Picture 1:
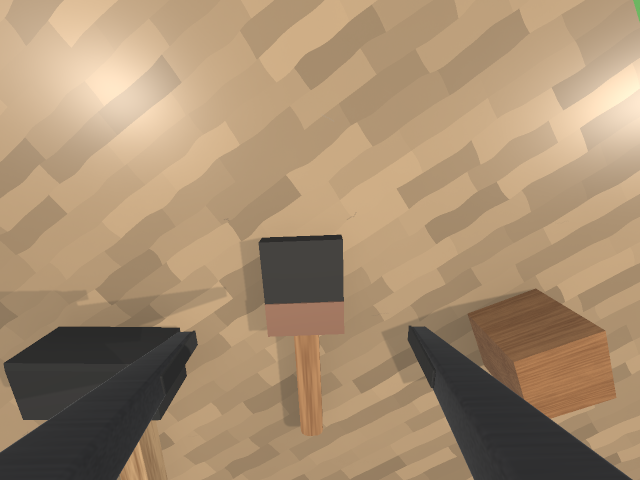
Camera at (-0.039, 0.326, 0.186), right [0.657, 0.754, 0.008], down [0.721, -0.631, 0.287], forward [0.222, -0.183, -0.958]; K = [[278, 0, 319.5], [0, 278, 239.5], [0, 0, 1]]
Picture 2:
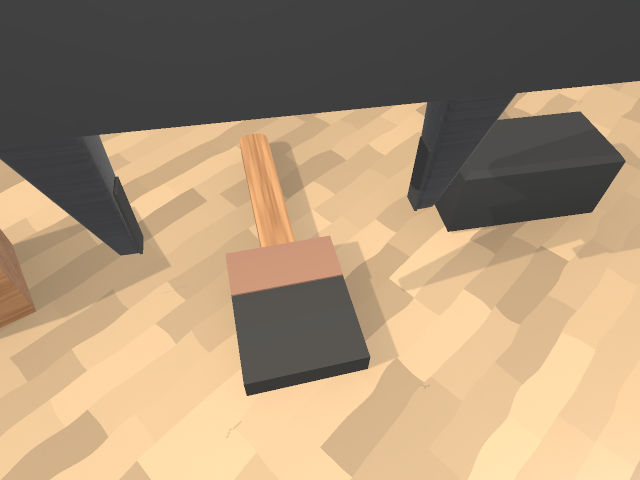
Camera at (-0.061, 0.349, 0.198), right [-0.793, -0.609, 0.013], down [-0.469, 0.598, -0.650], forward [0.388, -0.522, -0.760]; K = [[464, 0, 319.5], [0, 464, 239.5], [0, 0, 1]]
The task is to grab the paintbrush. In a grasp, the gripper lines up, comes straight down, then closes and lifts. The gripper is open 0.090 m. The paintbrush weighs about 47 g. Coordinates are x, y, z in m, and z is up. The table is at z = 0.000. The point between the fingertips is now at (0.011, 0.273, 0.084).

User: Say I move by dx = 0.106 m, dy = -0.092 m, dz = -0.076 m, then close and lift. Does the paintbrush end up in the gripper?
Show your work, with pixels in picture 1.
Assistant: Open fingertips: (257, 424) and (364, 422)
Their height above the table: 0.007 m
Way in: clear.
The fingers overlap it by 0.005 m from their tips.
Width at the pads: 0.017 m
Once gripped, the pads press on it head-on.
Weight: about 47 g
Center of mass: (306, 323), 0.095 m horizontally from the middle of where it's gripped
The pads can hold that.
Answer: Yes

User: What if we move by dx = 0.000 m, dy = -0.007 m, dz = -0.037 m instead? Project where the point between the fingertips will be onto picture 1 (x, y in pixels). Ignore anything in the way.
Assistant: (296, 302)

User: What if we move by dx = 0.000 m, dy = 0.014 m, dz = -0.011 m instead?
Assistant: (326, 304)

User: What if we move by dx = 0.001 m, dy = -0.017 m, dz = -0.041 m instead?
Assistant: (286, 309)

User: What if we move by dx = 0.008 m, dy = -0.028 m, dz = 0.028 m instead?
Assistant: (254, 444)

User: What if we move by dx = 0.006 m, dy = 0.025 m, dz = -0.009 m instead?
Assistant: (354, 299)

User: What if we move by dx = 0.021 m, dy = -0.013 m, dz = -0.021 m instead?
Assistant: (311, 350)

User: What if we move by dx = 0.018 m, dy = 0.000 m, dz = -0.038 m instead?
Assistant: (326, 314)
